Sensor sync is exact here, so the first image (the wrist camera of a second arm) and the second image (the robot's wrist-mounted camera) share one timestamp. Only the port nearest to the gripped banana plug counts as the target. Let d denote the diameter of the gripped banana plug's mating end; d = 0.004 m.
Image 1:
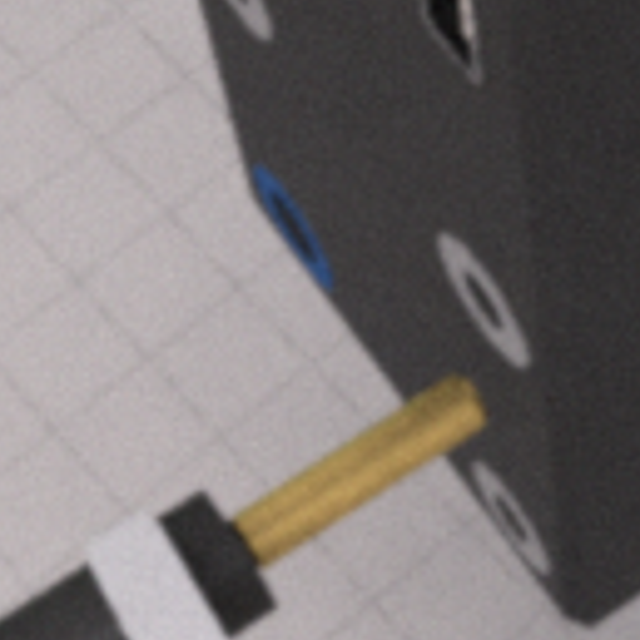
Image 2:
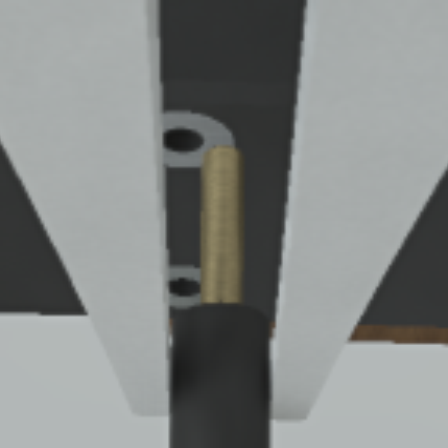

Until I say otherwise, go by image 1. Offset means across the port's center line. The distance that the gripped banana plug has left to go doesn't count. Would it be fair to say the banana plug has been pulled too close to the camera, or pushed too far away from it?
pushed
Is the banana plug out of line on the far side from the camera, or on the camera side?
On the far side from the camera, 2.4 mm.
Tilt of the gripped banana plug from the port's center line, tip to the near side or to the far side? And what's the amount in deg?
Near side, 1 degree
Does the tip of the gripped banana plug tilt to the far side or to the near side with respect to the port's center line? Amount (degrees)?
Near side, 1 degree
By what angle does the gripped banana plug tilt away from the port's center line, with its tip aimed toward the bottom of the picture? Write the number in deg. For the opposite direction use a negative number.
0
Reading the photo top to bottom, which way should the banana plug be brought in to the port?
Toward the top
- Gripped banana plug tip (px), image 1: (474, 395)
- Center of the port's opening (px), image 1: (483, 300)
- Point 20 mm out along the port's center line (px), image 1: (219, 468)
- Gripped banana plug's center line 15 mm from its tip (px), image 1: (279, 522)
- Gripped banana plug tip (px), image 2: (223, 152)
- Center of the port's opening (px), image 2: (181, 140)
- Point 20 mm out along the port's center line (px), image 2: (174, 325)
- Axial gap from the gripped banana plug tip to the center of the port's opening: 3.4 mm
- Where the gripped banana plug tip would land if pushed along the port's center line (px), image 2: (224, 121)
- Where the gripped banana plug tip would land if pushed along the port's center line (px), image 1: (517, 368)
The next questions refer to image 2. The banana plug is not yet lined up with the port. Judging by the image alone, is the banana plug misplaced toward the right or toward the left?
Toward the right
